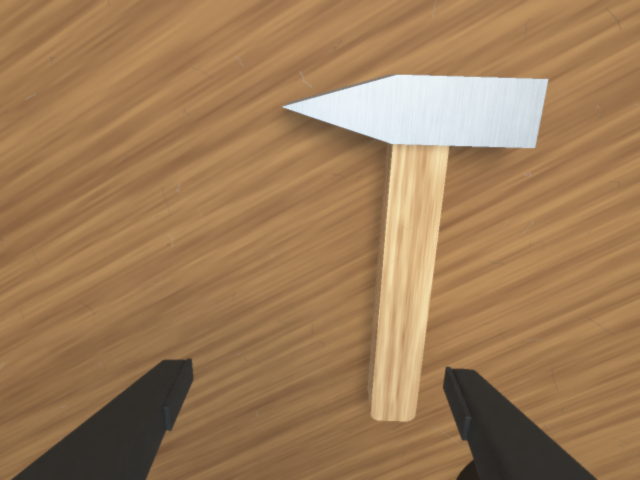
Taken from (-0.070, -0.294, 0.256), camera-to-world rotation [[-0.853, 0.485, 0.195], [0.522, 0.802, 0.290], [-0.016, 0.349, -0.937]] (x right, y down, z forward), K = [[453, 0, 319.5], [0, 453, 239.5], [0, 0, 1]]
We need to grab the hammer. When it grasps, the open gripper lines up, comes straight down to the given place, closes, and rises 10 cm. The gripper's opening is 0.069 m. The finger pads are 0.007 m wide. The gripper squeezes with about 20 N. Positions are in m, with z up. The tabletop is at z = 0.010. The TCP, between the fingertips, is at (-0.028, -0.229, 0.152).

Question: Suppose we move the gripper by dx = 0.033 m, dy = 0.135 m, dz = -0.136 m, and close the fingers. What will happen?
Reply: The fingers miss it, and close on air.

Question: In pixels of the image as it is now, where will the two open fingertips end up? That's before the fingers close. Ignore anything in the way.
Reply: (334, 410) and (439, 414)

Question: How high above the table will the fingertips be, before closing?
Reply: 0.006 m
